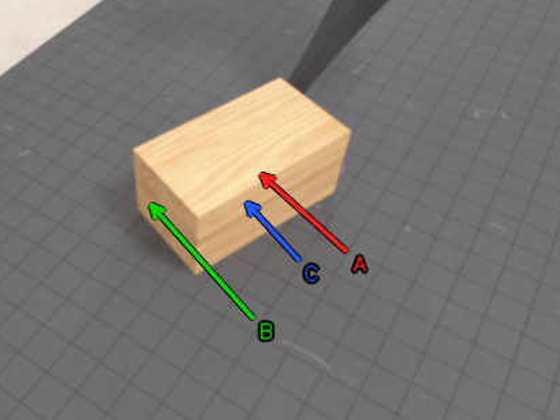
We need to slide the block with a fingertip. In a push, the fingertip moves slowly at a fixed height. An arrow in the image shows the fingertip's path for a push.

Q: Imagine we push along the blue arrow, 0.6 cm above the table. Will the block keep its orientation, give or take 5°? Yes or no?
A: Yes
